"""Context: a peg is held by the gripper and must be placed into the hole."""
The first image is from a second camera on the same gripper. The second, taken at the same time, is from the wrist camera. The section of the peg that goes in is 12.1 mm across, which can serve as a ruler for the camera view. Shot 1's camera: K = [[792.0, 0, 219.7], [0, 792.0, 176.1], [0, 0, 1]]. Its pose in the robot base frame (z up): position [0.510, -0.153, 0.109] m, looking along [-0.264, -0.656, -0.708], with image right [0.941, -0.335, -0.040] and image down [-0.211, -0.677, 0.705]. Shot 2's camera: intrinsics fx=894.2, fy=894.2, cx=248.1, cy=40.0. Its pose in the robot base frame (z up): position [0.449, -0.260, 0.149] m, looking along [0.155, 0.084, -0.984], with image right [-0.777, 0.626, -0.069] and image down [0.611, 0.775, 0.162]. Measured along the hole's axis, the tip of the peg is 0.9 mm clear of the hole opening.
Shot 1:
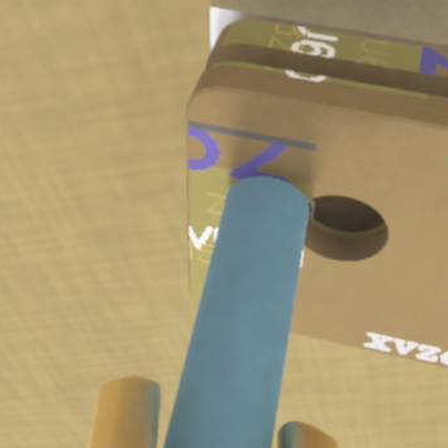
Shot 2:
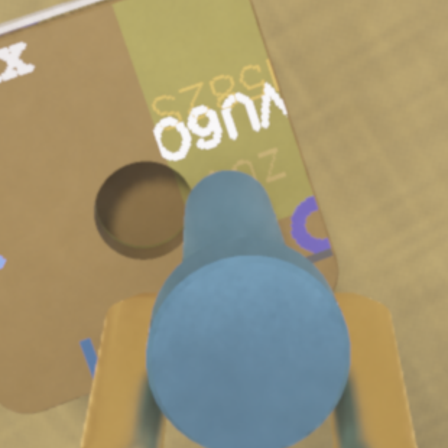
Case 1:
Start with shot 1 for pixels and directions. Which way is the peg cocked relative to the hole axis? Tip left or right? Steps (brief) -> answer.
Tip at (268, 200)
30 mm back along its center line: (229, 388)
If it were straight, that would be at (215, 377)
The difference has a component of 16.3 px right
At about 8.39 px/mm, that's 16.3 / 8.39 = 1.9 mm
Its back end leans asin(1.9 / 30) = 4° that way, so its tip points left
So: Left

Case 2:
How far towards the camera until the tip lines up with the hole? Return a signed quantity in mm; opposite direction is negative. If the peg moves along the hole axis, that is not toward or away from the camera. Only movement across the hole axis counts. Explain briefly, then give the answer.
Shot 1: tip at (268, 200), hole at (340, 229)
Shot 2: tip at (228, 211), hole at (145, 210)
Let g be the gap along the axis, d the offset away from shot 1's camera, and s the offset to the right in shot 1
s ≈ -11.1 mm
In shot 1 it looks -2.0 mm out along the axis: 0.74 g + 0.67 d + 0.04 s = -2.0
In shot 2 it looks 1.2 mm out along the axis: 0.28 g - 0.94 d + 0.18 s = 1.2
Solving: g = 0.8 mm, d = -3.2 mm
So: -3.2

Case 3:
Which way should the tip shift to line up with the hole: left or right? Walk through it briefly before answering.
Tip at (268, 200), hole at (340, 229)
Gap along the axis ≈ 0.9 mm
Pushed straight in, it lands at (269, 196)
Its miss has a component of 76.6 px left
Scale that way ≈ 6.89 px/mm
Offset = 76.6 / 6.89 = 11.1 mm
So: Right

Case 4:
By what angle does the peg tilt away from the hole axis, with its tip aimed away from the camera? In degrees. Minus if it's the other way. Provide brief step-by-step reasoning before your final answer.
Tip at (268, 200)
30 mm back along its center line: (229, 388)
If it were straight, that would be at (215, 377)
The difference has a component of 7.3 px away from the camera
At about 4.3 px/mm, that's 7.3 / 4.3 = 1.7 mm
Its back end leans asin(1.7 / 30) = 3° that way, so its tip points towards the camera
So: -3
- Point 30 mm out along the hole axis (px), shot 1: (303, 410)
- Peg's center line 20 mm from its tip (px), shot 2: (234, 253)
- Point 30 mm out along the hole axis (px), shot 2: (150, 290)
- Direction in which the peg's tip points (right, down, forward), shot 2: [-0.06, -0.06, 1.00]
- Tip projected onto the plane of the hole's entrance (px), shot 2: (227, 210)
